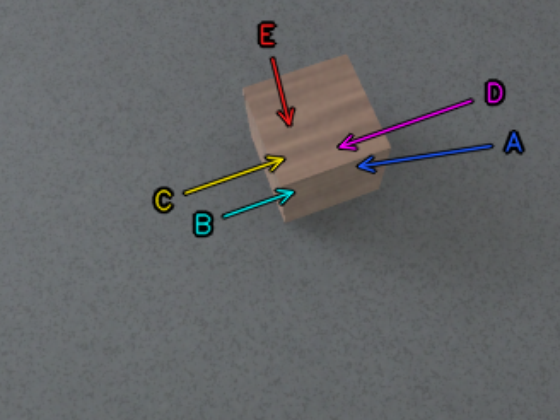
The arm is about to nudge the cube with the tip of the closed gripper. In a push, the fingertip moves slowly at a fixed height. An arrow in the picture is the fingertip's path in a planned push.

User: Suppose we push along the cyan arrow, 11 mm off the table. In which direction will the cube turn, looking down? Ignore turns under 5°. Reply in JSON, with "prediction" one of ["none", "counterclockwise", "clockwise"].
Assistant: {"prediction": "counterclockwise"}
